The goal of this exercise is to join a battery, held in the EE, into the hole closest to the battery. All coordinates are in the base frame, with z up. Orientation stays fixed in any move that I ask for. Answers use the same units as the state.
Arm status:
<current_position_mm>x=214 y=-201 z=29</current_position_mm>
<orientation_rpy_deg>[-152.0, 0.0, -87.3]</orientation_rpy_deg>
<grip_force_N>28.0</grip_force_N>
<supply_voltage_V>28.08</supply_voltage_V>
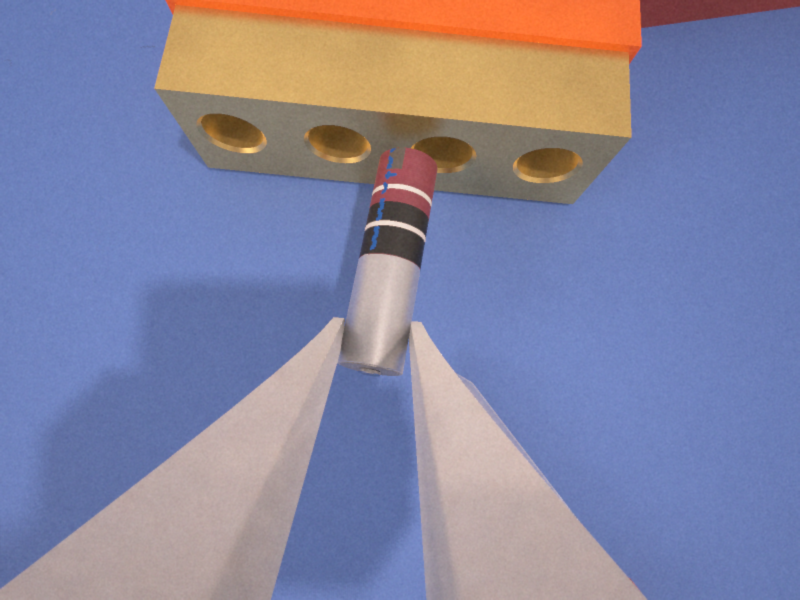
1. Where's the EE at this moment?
x=214 y=-201 z=29
